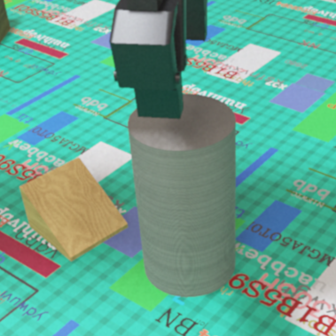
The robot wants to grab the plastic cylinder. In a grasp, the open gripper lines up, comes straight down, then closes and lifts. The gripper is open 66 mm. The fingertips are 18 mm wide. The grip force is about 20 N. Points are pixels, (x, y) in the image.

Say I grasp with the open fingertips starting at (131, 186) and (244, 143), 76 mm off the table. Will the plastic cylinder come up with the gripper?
Yes
